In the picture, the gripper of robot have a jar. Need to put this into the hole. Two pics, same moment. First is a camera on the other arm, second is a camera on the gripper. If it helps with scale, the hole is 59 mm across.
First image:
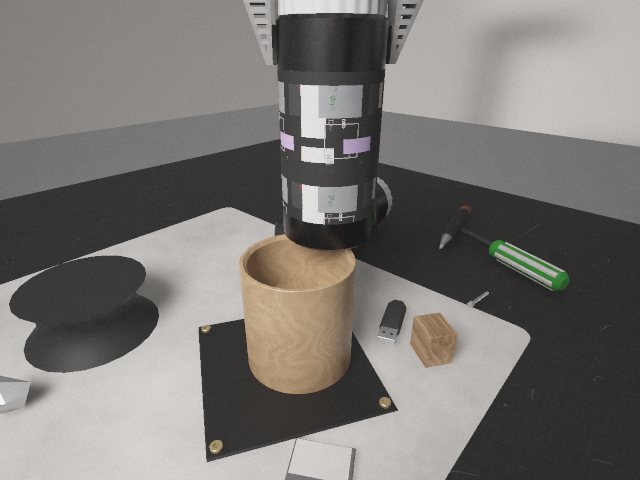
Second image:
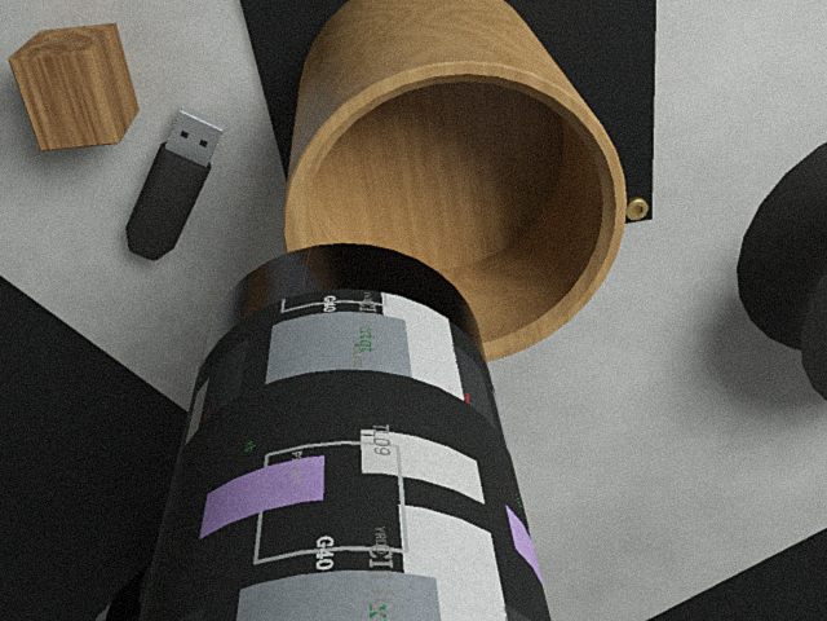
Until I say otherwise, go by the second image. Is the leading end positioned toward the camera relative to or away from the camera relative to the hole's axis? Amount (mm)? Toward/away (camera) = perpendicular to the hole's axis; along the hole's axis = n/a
25.1 mm away

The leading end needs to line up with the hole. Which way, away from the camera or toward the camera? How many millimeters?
25.1 mm toward

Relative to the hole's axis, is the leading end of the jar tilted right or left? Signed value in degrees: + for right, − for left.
0

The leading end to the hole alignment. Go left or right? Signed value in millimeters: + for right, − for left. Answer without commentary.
25.1

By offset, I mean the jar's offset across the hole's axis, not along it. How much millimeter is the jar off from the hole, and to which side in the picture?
25.1 mm to the left

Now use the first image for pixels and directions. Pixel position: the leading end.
(328, 231)

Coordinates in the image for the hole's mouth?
(297, 258)

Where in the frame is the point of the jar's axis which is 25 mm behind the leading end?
(329, 194)

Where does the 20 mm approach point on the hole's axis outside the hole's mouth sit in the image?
(296, 227)

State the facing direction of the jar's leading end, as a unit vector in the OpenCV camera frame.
[0.00, 0.89, 0.45]

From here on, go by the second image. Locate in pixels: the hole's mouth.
(456, 232)

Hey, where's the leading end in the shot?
(345, 357)

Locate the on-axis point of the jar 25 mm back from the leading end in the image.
(346, 440)

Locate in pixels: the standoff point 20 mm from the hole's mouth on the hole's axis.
(470, 288)

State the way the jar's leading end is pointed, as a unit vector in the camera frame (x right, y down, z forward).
[-0.07, -0.54, 0.84]

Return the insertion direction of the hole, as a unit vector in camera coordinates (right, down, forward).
[-0.07, -0.54, 0.84]

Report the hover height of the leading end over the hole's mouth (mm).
2.8

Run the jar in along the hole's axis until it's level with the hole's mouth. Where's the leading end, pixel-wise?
(345, 349)

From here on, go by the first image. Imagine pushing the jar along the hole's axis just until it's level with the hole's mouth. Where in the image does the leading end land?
(328, 235)
